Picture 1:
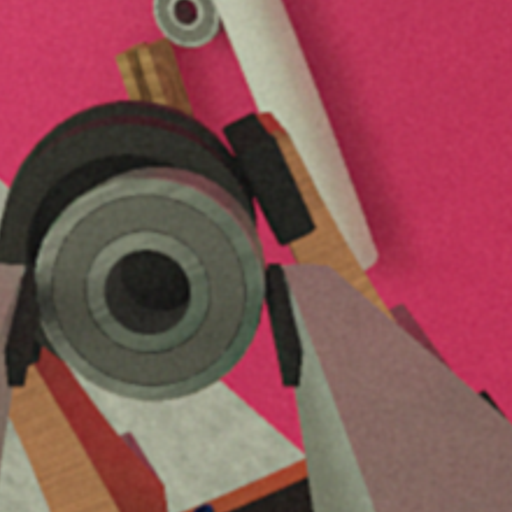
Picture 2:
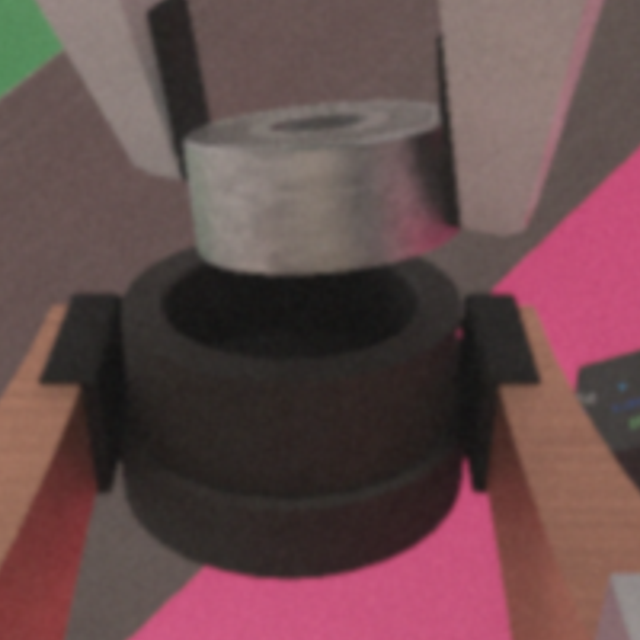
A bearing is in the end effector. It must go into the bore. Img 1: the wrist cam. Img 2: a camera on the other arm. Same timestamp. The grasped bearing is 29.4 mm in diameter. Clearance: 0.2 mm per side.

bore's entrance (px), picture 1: (127, 255)
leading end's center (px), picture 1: (160, 272)
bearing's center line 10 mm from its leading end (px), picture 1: (149, 288)
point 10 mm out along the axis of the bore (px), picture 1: (125, 274)
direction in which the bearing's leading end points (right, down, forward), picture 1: [0.13, -0.11, 0.99]
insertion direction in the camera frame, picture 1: [-0.01, -0.18, 0.98]
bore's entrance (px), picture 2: (291, 294)
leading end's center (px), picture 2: (329, 232)
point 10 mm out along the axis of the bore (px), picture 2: (290, 215)
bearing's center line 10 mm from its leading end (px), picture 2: (320, 144)
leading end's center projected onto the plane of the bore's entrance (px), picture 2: (329, 303)
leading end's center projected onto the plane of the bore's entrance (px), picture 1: (159, 255)
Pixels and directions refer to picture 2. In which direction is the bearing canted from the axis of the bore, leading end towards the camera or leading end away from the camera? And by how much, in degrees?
towards, 7 degrees
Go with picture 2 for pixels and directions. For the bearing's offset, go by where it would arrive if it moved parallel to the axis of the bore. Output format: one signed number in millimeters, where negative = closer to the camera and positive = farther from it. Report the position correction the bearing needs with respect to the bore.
2.2
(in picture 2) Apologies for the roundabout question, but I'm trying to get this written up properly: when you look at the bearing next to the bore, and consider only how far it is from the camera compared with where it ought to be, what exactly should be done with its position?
Move it farther from the camera
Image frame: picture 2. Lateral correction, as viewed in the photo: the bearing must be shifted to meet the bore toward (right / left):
Left
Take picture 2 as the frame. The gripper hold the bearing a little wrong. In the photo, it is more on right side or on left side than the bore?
Right side
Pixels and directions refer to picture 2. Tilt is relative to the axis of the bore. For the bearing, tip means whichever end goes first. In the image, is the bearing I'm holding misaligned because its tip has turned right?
Yes
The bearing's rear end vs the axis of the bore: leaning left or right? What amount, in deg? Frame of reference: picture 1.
left, 8 degrees
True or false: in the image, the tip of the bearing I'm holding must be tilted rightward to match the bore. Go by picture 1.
False
